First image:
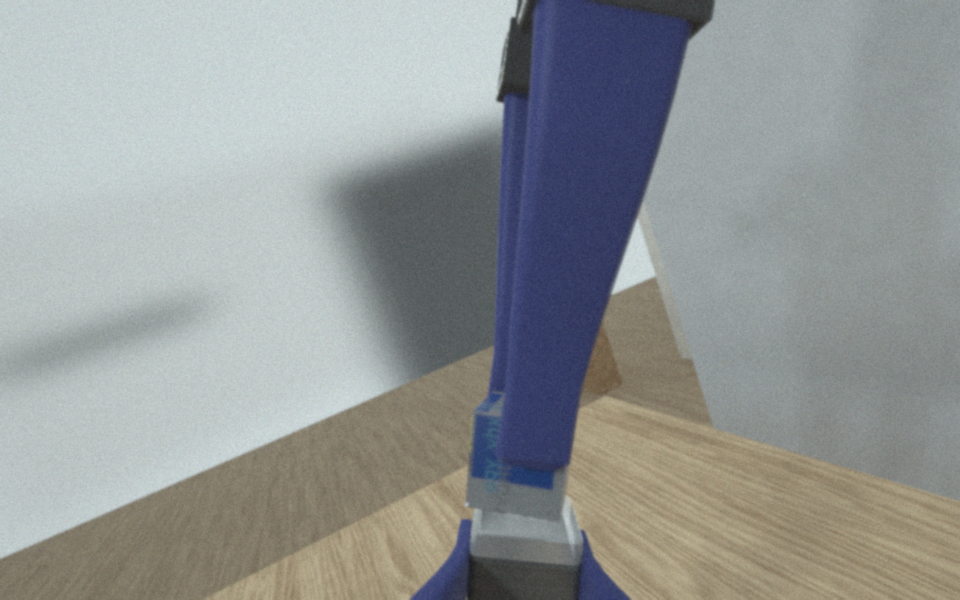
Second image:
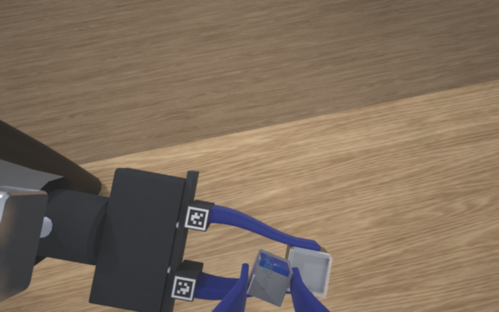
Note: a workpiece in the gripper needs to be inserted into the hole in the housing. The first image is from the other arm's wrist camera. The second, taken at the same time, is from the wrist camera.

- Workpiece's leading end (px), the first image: (519, 496)
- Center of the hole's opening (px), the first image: (525, 512)
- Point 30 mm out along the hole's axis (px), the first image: (532, 415)
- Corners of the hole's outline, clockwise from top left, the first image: (483, 490), (564, 497), (574, 538), (479, 529)
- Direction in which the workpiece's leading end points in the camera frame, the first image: [-0.07, 1.00, 0.06]
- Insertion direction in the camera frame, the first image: [-0.07, 1.00, 0.05]
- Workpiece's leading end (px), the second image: (268, 269)
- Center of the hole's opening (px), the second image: (308, 273)
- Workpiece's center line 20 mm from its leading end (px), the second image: (269, 281)
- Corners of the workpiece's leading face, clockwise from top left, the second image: (259, 248), (289, 260), (277, 290), (247, 278)
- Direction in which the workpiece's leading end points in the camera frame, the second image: [0.03, 0.04, 1.00]
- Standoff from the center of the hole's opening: 18.6 mm
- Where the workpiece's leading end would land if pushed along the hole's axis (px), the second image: (267, 260)
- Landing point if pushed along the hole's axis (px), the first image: (514, 569)

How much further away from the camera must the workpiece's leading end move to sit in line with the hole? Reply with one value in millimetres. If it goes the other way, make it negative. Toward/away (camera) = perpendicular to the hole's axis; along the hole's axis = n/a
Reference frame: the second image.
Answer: 18.3

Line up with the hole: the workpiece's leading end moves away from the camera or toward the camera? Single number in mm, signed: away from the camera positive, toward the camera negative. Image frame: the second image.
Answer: 18.3

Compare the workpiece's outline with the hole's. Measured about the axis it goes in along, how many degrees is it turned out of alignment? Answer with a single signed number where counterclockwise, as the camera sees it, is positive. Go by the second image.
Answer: -11 degrees

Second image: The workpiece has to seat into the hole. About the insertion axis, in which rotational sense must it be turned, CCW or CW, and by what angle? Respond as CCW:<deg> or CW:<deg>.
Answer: CCW:11

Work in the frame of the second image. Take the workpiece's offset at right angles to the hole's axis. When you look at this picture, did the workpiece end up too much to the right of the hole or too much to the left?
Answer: left

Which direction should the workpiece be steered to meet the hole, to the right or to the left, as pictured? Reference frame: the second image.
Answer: It should be steered to the right.

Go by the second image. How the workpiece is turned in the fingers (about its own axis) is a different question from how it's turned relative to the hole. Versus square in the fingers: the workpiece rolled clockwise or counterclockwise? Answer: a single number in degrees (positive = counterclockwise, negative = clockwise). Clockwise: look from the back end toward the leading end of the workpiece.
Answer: -17

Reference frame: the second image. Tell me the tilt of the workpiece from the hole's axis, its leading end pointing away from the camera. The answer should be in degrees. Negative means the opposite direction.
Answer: 0

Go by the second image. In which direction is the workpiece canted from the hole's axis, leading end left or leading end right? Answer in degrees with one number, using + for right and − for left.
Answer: 0

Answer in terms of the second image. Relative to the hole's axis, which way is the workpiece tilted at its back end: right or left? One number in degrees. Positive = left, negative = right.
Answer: 0
